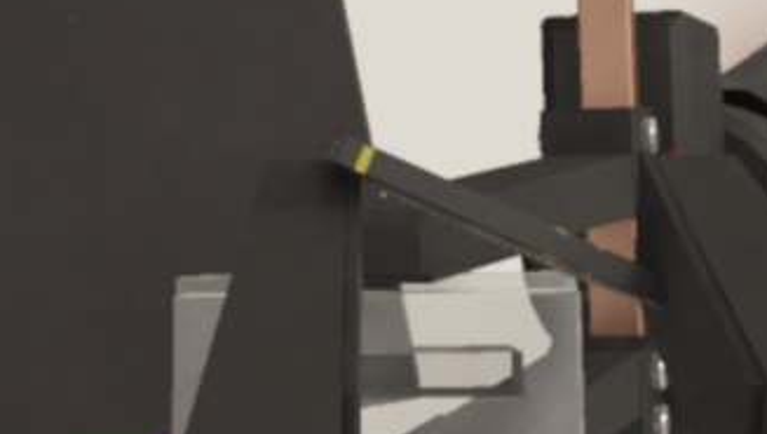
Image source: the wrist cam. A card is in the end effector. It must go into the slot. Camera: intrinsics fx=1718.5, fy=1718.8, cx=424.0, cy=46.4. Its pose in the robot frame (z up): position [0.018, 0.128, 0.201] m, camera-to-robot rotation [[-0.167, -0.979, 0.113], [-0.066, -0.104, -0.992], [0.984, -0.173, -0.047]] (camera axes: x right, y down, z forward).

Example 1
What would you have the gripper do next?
Swing the card's tail end 2.7° to the left and 2.4° toward the top of the picture, pivoting on its leading end. Turn it 24.4° anticlockwise, as seen from its tail end. Shift the card 7 mm to the left and 14 mm toward the bottom of the picture. Then push it straight in.
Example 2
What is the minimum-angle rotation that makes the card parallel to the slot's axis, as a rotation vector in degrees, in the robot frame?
[-2, 0, -3]
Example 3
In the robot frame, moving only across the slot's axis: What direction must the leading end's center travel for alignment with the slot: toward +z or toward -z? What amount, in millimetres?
9 mm -z
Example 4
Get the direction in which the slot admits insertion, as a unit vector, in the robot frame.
[0.00, -1.00, -0.10]
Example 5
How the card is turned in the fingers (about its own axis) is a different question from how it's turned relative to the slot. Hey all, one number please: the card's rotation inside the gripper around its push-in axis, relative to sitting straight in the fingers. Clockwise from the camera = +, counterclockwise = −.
24.4°
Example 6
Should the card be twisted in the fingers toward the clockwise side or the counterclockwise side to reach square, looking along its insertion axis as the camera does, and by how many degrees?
the counterclockwise side, 24.4 degrees
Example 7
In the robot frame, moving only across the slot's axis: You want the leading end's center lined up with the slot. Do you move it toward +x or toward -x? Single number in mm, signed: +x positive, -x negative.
-13
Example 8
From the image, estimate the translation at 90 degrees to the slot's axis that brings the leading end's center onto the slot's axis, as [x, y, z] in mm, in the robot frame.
[-13.0, 0.9, -8.8]
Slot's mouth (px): (378, 376)
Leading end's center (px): (457, 212)
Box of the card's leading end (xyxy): [322, 143, 591, 281]
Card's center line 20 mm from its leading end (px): (484, 217)
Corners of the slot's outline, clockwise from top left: (232, 356), (523, 352), (523, 396), (232, 401)
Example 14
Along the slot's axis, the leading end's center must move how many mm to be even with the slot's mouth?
Unclear when looking along the axis: roughly 0 to 12 mm. A look from the side would settle it.
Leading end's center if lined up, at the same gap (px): (379, 384)
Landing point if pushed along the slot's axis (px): (452, 215)
